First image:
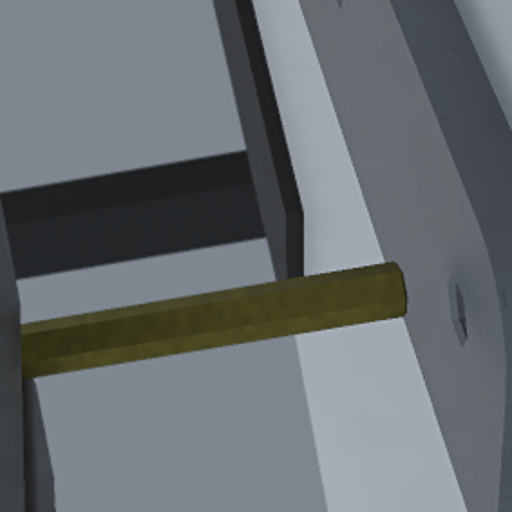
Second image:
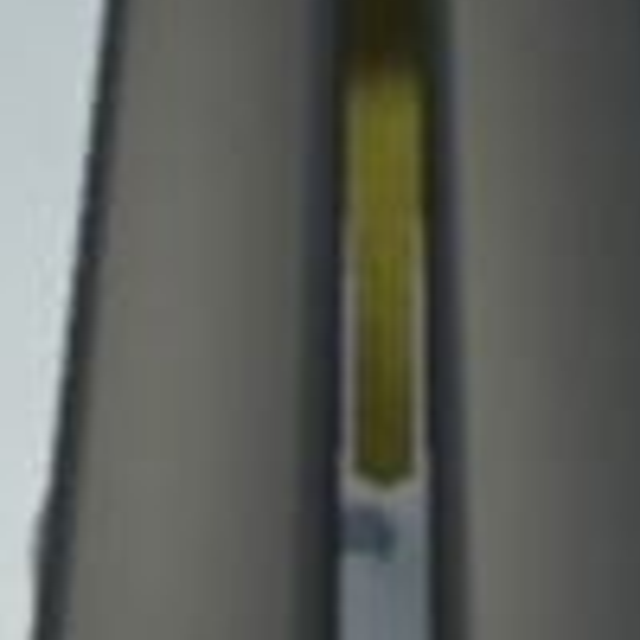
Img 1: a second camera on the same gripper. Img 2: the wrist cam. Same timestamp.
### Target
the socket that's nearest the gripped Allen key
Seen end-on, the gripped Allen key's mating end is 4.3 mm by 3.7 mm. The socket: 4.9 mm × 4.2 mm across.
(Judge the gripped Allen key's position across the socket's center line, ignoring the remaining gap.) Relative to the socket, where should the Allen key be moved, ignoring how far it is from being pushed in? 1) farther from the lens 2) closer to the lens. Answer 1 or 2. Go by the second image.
2
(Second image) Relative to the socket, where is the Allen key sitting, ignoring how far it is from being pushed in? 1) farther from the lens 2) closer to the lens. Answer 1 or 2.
1
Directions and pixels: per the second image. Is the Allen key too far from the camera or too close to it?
Too far from the camera, by 1.9 mm.
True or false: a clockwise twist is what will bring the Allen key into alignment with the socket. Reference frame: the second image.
True
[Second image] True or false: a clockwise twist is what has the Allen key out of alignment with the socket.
False
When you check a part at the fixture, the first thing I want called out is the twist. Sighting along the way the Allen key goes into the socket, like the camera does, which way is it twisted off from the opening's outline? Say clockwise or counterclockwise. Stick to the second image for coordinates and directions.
counterclockwise
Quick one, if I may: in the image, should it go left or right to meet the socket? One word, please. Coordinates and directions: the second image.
left
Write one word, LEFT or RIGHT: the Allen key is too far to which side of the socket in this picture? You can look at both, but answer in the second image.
RIGHT
